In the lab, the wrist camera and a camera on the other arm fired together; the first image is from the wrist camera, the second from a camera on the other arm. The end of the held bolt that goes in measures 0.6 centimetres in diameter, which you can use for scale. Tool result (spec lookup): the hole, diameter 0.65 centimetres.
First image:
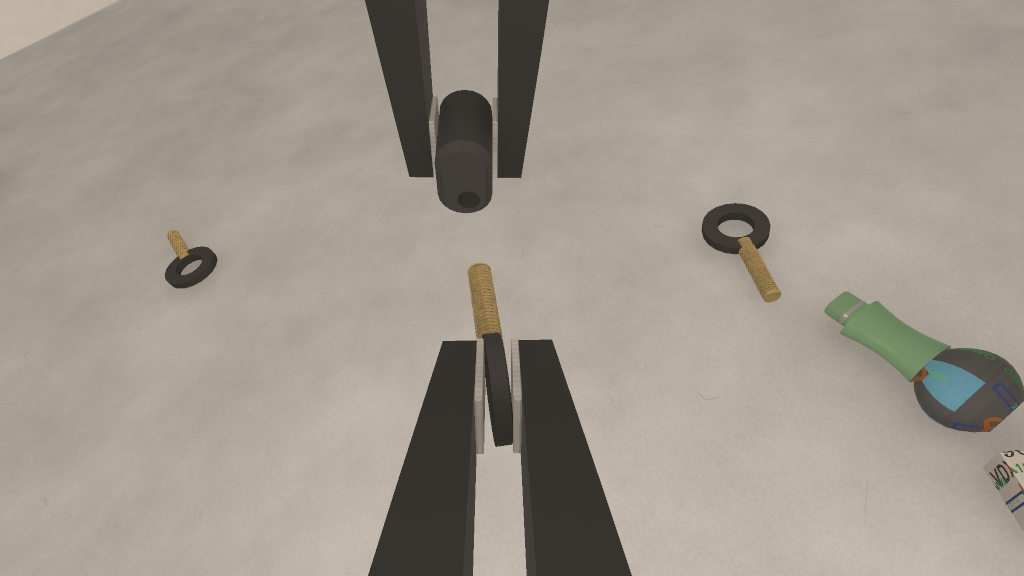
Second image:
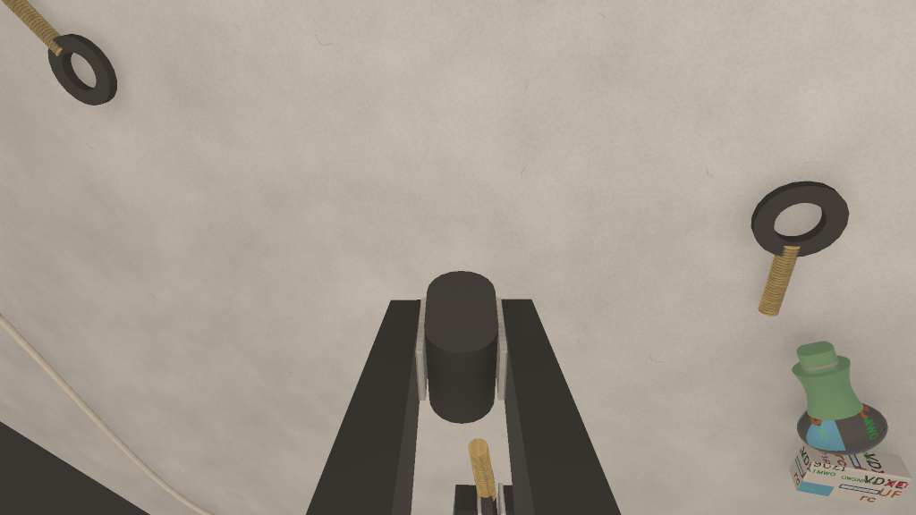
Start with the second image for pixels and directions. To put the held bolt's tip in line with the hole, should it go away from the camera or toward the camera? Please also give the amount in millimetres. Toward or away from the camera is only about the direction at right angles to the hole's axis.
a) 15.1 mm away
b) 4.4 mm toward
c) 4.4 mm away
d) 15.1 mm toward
c
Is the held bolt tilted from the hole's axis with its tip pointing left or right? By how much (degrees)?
left, 7 degrees
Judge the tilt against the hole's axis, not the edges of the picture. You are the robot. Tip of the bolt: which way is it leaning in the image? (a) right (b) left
b
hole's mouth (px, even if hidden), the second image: [465, 364]
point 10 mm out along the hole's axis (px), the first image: [467, 224]
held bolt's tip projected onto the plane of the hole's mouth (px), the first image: [480, 188]
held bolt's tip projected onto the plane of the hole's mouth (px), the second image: [479, 377]
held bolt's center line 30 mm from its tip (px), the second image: [488, 502]
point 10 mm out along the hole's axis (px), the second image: [465, 388]
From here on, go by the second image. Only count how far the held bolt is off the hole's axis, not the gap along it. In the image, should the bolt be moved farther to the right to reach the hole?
No
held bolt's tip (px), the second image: [478, 446]
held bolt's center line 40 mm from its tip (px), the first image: [501, 415]
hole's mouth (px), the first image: [468, 200]
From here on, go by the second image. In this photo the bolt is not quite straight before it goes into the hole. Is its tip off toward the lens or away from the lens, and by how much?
Away from the lens, 2°
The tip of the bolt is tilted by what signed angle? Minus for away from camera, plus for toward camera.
-2°
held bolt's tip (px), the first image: [479, 270]
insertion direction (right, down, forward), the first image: [-0.02, -0.79, 0.61]
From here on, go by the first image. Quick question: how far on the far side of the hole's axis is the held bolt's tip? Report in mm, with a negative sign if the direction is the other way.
-4.7
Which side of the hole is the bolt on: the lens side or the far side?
the lens side
